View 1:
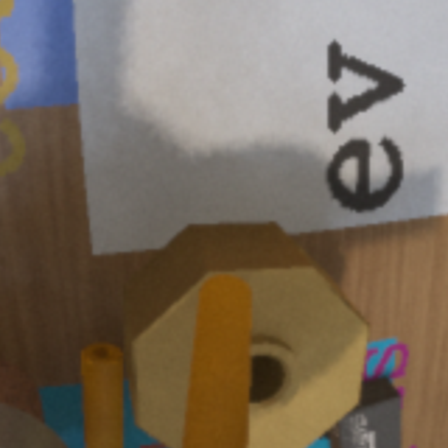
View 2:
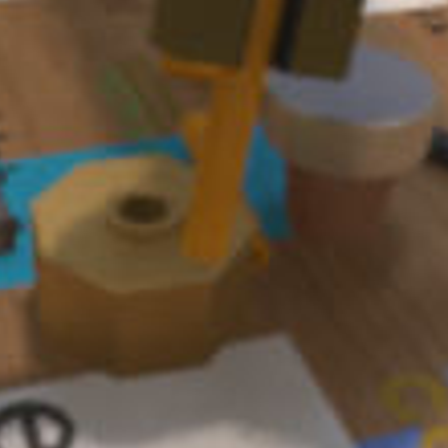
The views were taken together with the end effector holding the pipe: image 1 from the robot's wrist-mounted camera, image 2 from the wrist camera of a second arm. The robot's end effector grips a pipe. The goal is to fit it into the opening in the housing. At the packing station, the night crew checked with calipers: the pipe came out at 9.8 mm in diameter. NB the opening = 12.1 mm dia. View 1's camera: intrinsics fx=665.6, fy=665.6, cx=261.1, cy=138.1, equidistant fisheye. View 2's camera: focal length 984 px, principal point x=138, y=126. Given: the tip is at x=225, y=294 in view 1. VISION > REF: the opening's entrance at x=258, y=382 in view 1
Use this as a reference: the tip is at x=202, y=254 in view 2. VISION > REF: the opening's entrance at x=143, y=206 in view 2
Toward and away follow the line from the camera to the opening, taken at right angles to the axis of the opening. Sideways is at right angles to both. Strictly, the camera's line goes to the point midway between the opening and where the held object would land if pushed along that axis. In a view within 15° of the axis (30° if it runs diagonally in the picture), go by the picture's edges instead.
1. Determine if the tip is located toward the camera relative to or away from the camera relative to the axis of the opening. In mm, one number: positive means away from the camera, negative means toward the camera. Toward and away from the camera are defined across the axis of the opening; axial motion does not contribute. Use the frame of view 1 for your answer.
-23
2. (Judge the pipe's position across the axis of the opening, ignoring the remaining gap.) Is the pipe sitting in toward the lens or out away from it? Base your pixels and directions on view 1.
in
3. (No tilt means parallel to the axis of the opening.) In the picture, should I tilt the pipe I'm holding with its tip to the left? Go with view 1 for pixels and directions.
Yes
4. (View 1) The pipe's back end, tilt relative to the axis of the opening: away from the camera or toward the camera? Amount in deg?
9 deg away
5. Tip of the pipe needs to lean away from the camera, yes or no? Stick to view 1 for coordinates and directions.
Yes
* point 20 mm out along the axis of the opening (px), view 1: x=286, y=442
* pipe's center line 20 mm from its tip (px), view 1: x=219, y=374
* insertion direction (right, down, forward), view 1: [-0.26, -0.23, 0.94]
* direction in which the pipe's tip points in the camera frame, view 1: [0.01, -0.48, 0.88]
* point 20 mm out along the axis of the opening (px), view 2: x=145, y=134
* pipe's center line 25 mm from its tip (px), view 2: x=226, y=144
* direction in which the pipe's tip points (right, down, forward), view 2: [-0.19, 0.96, 0.23]
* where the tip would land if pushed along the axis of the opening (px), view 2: x=202, y=260
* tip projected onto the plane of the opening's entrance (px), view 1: x=223, y=289
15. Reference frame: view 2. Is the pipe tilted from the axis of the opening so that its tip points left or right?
left
